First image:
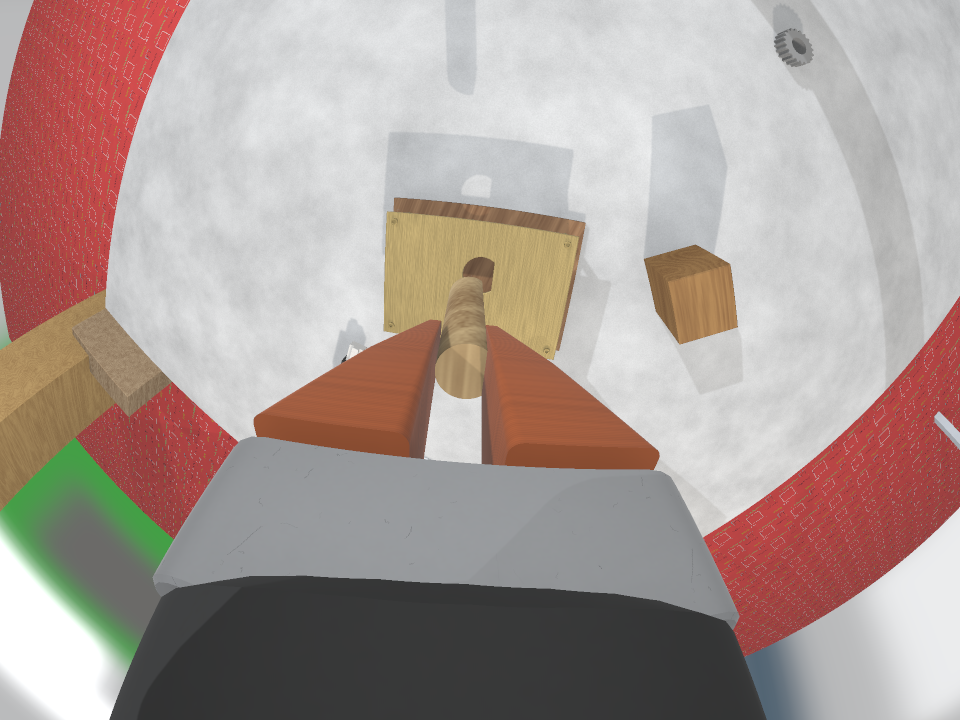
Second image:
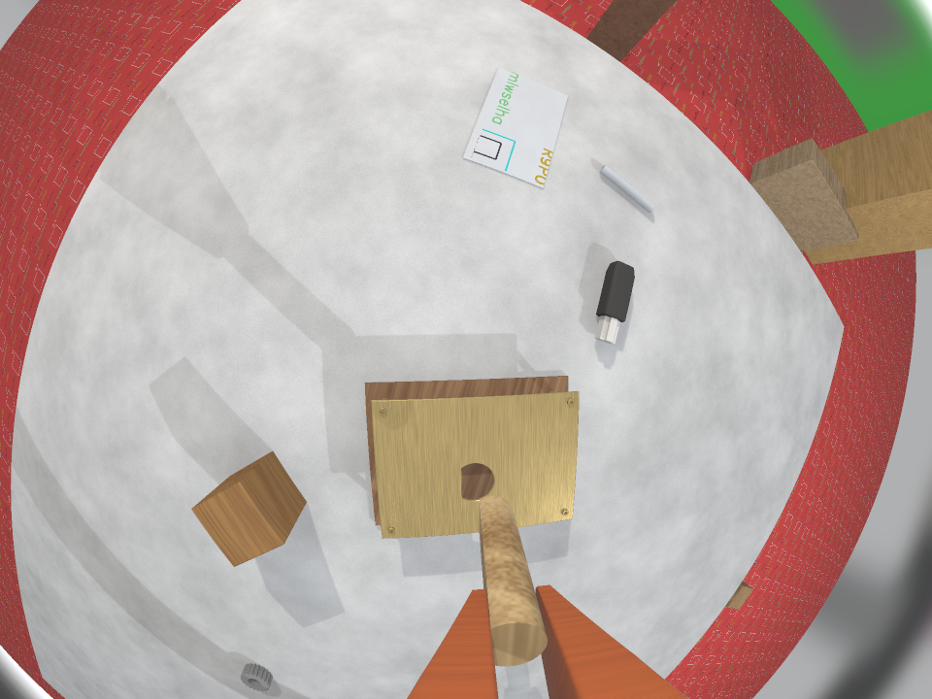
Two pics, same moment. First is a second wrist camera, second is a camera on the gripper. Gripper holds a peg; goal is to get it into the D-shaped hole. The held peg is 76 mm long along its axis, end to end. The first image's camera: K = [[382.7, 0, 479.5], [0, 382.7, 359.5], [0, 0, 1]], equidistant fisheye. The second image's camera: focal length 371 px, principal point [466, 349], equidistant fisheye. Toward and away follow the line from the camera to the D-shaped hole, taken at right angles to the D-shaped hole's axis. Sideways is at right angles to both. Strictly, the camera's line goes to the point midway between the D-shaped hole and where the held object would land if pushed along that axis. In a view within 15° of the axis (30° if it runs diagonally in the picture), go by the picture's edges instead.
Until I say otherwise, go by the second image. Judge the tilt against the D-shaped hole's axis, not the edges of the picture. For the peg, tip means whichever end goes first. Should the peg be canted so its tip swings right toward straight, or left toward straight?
Left
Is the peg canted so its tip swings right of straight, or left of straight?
Right
